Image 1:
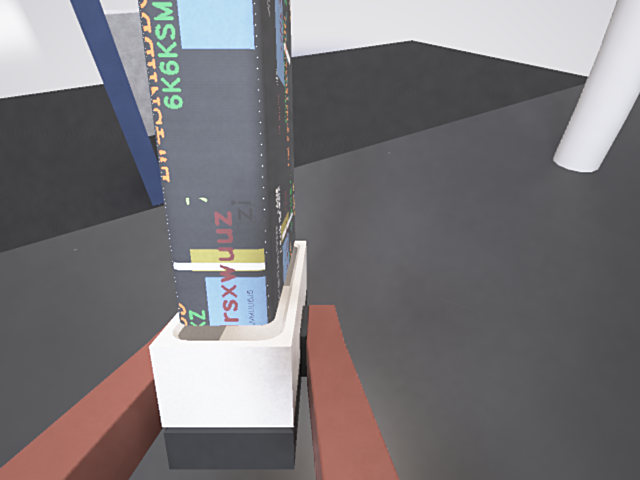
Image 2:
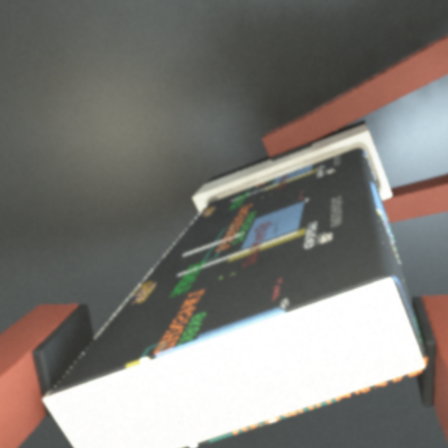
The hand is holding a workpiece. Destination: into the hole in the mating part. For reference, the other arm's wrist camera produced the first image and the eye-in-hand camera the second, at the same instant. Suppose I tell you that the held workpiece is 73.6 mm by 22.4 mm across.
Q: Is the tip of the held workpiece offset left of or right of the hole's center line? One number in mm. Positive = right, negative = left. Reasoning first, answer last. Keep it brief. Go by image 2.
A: Tip at (292,198), hole at (292,196)
Gap along the axis ≈ 2.7 mm
Pushed straight in, it lands at (293,196)
Its miss has a component of 0.4 px right
Scale that way ≈ 2.29 px/mm
Offset = 0.4 / 2.29 = 0.2 mm
Answer: 0.2
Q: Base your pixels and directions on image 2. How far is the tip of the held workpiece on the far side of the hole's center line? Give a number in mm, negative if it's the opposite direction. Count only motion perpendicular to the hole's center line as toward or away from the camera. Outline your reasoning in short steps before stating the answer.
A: Image 2: tip at (292,198), hole at (292,196)
Image 1: tip at (254,267), hole at (255,275)
Let g be the gap along the axis, d the offset away from image 2's camera, and s the offset to the right in image 2
s ≈ 0.2 mm
In image 2 it looks 0.8 mm out along the axis: 0.29 g + 0.96 d = 0.8
In image 1 it looks 2.5 mm out along the axis: 0.93 g + 0.28 d - 0.23 s = 2.5
Solving: g = 2.7 mm, d = 0.0 mm
Answer: 0.0
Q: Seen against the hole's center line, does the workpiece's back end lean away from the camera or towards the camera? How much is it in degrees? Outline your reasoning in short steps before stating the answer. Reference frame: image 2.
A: If it were straight, the workpiece would be seen about 17° from end-on
It's seen about 17° from end-on
Its back end leans 17 - 17 = 0°
Answer: 0°
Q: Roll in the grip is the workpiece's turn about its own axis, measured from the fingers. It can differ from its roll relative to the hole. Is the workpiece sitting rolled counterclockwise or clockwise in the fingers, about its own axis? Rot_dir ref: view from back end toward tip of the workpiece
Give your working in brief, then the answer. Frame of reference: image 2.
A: Across its tip, its midline runs from (215,227) to (372,169)
Square in the fingers, that would run from (207,200) to (377,196)
So it's rolled about 20° counterclockwise
Answer: Counterclockwise
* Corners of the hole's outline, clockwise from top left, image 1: (244,243), (298,243), (277,337), (171,337)
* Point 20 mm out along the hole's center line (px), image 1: (252,216)
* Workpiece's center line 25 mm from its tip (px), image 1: (250,192)
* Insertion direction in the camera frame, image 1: [0.00, 0.96, 0.28]
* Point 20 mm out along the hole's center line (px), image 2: (288,210)
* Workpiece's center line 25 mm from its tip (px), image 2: (286,216)
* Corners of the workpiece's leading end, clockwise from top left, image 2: (204,204), (363,145), (380,192), (225,249)
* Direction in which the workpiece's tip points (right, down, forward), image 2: [-0.02, -0.30, 0.95]
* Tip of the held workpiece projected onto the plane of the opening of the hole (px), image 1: (255,275)
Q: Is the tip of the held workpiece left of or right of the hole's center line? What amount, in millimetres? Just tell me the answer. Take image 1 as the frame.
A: 0.1 mm left
